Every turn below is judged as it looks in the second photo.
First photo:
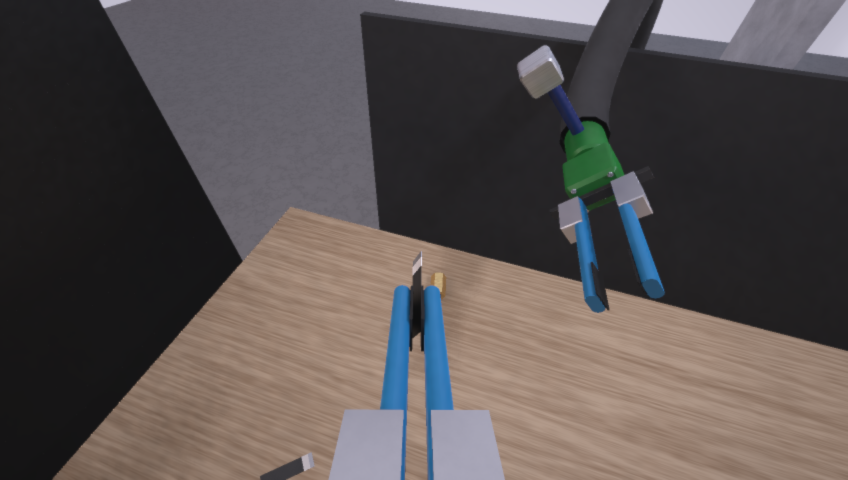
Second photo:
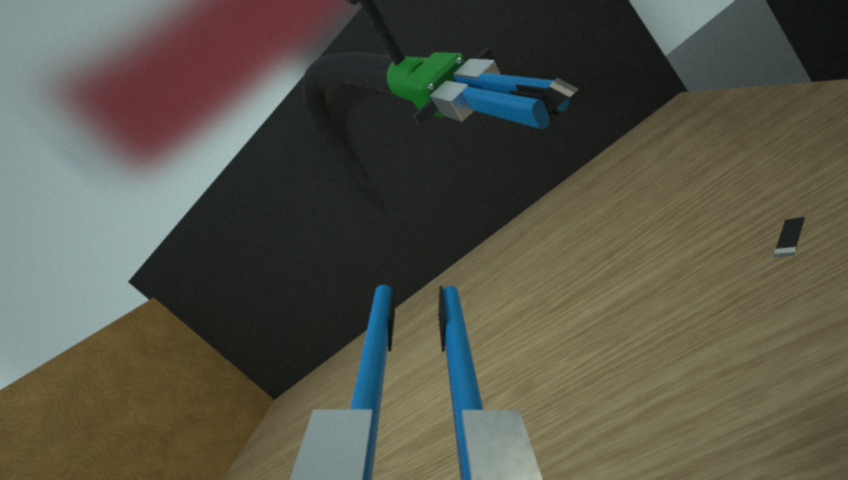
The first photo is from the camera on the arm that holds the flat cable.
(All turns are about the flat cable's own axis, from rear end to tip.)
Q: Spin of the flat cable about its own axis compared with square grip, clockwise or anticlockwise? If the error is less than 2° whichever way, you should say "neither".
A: anticlockwise
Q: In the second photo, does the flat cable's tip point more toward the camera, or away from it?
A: toward
